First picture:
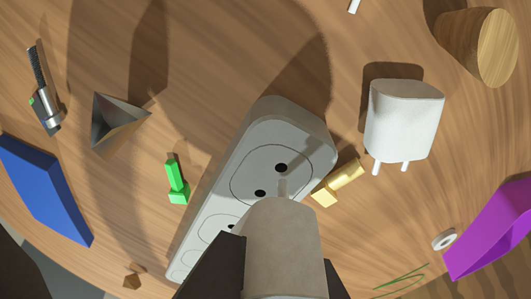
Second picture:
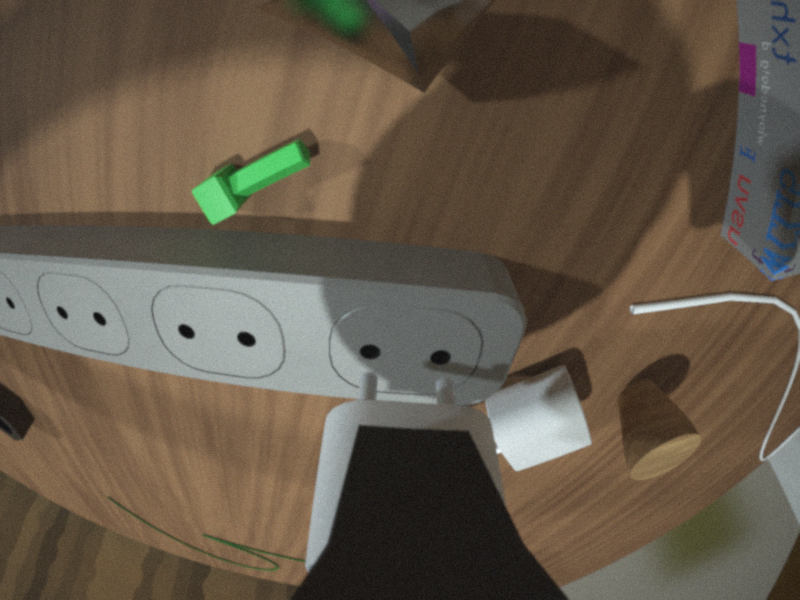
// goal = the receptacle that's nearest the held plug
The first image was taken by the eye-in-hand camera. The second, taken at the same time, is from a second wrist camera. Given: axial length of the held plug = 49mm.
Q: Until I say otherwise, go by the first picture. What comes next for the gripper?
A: It's lined up and straight, so push it straight in.
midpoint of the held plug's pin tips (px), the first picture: (270, 195)
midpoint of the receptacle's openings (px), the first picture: (270, 181)
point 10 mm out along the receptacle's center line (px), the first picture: (270, 197)
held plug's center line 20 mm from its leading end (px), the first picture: (270, 234)
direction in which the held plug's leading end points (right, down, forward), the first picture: [0.00, -0.59, 0.81]
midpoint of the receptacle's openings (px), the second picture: (405, 355)
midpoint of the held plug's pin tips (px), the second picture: (406, 379)
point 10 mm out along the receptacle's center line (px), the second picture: (406, 383)
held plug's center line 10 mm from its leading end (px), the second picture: (407, 411)
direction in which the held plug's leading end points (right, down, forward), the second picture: [0.00, -0.59, 0.81]
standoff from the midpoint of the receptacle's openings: 8.9 mm
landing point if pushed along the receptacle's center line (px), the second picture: (406, 355)
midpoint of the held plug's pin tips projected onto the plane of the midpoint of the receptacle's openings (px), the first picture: (270, 181)

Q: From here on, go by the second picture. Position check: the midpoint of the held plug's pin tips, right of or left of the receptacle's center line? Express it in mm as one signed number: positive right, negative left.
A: 0.2
